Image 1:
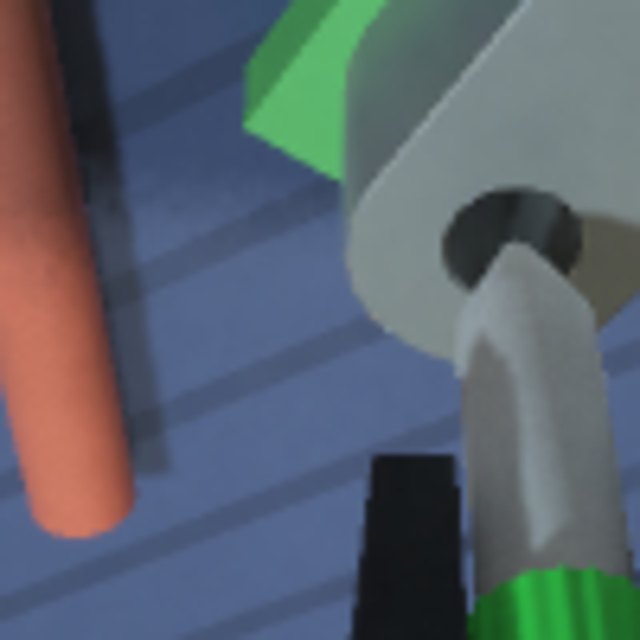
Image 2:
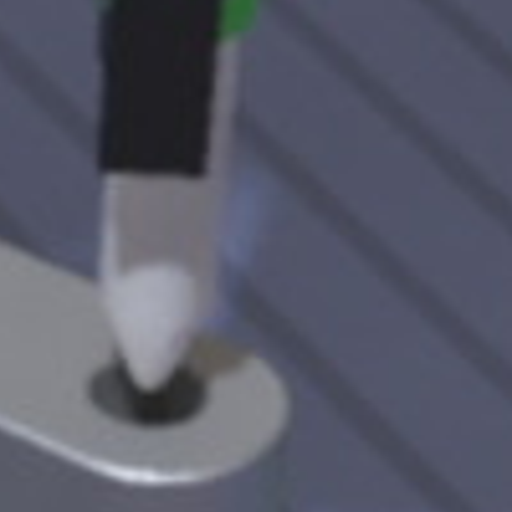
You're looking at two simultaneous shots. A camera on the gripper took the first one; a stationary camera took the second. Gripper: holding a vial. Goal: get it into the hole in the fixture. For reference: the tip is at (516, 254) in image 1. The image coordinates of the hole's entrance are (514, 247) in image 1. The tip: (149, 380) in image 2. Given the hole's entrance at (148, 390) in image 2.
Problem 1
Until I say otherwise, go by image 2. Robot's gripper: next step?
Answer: It's lined up and straight, so guide it straight in.
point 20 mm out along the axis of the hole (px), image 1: (531, 398)
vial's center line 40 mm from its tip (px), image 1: (556, 595)
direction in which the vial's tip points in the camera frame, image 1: [0.00, -0.70, 0.72]
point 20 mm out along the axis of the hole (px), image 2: (162, 225)
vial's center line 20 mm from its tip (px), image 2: (163, 215)
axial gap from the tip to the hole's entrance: 1 mm
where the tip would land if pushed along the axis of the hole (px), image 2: (148, 389)
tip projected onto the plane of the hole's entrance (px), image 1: (515, 247)
